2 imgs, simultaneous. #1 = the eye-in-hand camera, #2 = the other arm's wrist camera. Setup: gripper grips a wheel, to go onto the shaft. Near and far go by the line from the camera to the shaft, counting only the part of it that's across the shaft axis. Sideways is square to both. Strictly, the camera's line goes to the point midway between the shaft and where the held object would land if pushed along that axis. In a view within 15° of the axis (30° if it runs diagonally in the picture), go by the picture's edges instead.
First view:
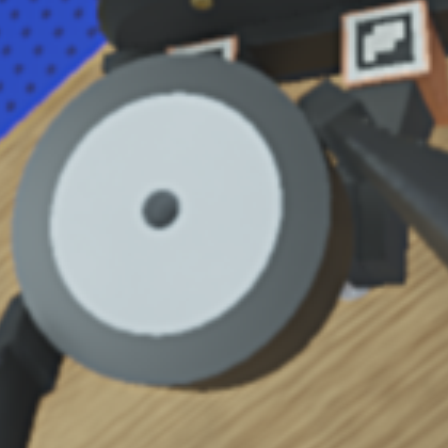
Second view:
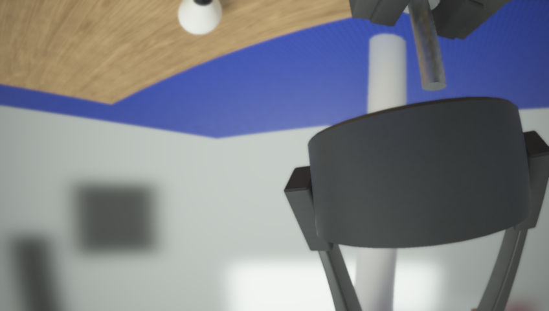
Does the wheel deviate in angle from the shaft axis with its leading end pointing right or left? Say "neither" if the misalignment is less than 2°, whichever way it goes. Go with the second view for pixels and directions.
left
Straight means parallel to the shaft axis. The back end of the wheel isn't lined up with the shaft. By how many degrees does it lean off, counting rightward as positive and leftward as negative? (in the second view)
+6°
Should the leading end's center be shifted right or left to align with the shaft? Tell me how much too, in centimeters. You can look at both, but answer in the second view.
right, 0.6 cm
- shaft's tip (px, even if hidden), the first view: (256, 229)
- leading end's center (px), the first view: (205, 238)
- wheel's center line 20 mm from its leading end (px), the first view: (162, 210)
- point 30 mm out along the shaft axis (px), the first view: (182, 195)
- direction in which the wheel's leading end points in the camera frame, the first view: [0.33, 0.31, 0.89]
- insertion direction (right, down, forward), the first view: [0.43, 0.25, 0.87]
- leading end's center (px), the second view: (413, 129)
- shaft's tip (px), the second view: (434, 86)
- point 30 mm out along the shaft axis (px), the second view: (439, 215)
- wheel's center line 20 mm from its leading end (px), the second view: (423, 215)
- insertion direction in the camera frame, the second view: [0.01, -1.00, 0.09]
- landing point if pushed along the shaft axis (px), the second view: (409, 87)
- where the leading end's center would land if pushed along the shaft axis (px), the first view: (229, 247)
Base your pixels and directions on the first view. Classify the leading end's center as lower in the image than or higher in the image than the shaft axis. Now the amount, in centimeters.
lower, 0.5 cm
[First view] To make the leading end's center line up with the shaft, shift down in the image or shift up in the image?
up
